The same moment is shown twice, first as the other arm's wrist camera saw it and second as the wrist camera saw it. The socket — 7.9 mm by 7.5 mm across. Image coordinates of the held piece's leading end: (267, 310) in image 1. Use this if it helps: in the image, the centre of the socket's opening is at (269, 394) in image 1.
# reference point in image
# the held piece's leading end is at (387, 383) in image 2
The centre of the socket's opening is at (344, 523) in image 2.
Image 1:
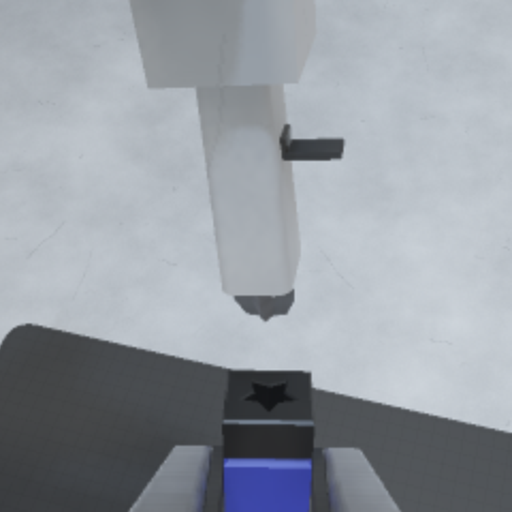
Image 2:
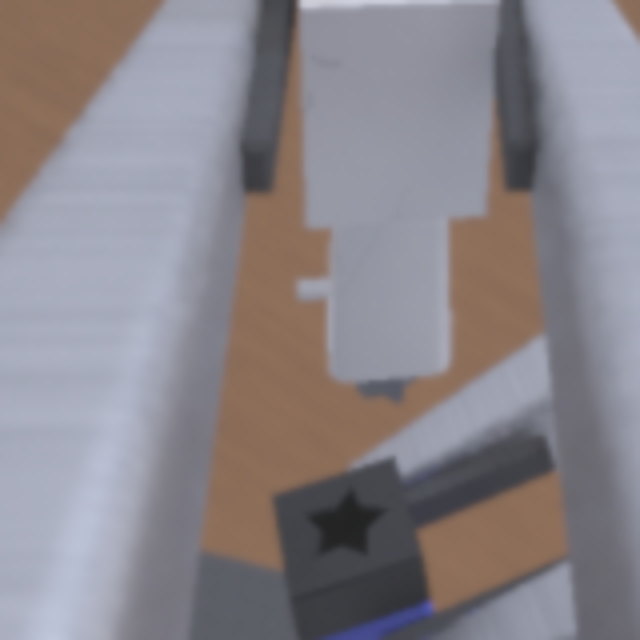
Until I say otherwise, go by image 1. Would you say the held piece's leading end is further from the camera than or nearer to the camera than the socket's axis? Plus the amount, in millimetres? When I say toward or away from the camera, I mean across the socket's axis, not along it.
nearer, 6.6 mm
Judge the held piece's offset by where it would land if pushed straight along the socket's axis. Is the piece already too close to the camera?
Yes
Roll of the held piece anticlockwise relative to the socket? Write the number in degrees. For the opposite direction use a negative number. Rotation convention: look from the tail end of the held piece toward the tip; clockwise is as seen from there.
-9
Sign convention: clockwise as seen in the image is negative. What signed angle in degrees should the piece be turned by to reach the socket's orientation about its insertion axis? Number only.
9
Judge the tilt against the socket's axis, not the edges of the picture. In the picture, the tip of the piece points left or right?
right
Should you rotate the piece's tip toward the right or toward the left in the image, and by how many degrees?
Toward the left, 7°
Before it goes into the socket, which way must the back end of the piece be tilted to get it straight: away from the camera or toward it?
The back end must be tilted 6° away from the camera.
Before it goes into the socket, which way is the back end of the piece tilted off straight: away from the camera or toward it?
The back end is tilted 6° toward the camera.
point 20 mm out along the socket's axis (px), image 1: (271, 266)
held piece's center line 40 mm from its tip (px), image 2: (392, 54)
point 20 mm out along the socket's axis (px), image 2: (315, 380)
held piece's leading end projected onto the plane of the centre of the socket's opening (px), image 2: (408, 505)
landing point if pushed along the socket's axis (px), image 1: (266, 421)
